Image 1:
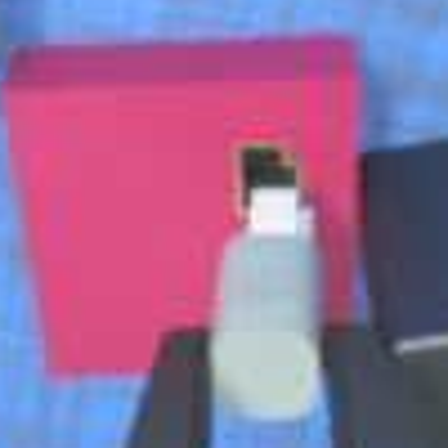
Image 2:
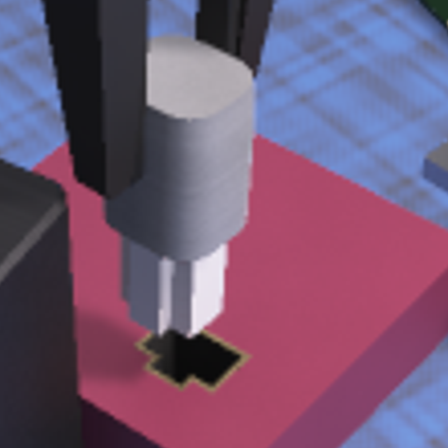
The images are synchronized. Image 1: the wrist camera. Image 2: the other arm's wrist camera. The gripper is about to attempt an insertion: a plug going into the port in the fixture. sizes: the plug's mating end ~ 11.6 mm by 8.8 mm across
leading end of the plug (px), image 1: (276, 219)
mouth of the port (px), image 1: (262, 179)
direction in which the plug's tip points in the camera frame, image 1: [0.09, -0.56, 0.83]
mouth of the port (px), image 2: (192, 351)
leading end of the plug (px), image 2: (170, 306)
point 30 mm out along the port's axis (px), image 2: (193, 184)
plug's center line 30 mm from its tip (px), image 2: (179, 121)
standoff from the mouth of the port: 9.0 mm
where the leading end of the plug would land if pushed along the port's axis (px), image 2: (170, 353)
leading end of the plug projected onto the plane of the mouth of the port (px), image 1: (274, 189)
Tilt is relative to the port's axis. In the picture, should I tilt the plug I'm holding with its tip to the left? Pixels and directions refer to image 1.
Yes
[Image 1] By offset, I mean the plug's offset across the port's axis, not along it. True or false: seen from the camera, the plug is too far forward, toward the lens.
False
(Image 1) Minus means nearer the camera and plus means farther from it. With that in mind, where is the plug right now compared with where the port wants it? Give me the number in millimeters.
+2.0 mm
